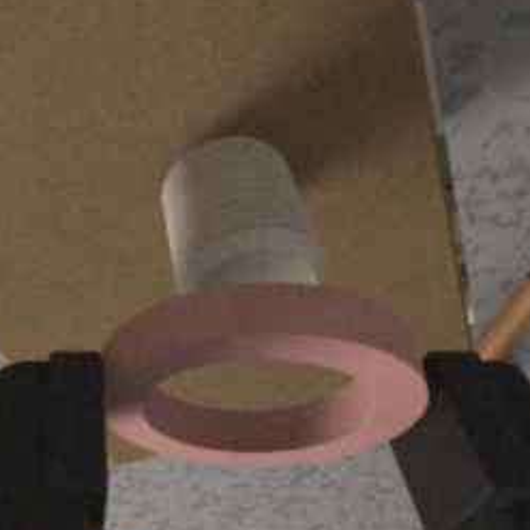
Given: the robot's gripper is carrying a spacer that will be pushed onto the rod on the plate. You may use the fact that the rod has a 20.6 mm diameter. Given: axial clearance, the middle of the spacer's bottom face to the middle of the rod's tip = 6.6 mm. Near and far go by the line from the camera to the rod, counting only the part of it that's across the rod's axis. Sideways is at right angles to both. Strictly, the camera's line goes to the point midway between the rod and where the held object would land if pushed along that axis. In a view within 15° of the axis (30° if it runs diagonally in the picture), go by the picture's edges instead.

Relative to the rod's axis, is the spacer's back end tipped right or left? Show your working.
Leading end at [249, 366]
10 mm back along its center line: [255, 433]
If it were straight, that would be at [265, 427]
The difference has a component of 11.3 px left
At about 7.86 px/mm, that's 11.3 / 7.86 = 1.4 mm
Its back end leans asin(1.4 / 10) = 8° that way, so its leading end points right
Final answer: Left
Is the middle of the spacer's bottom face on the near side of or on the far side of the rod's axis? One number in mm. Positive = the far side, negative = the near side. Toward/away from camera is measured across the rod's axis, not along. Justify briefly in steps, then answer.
Leading end at [249, 366], rod at [254, 294]
Gap along the axis ≈ 6.6 mm
Pushed straight on, it lands at [240, 330]
Its miss has a component of 32.6 px to the far side
Scale that way ≈ 4.53 px/mm
Offset = 32.6 / 4.53 = 7.2 mm
Final answer: 7.2
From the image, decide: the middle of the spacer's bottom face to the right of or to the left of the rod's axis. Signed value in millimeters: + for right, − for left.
-3.1
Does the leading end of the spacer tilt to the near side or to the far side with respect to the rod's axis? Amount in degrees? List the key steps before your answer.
If it were straight, the spacer would be seen about 54° from end-on
It's seen about 62° from end-on
Its back end leans 62 - 54 = 8° to the far side, so its leading end points to the near side
Final answer: 8° to the near side
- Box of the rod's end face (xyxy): [194, 250, 315, 332]
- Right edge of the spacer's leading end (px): [415, 351]
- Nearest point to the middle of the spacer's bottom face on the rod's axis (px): [264, 330]
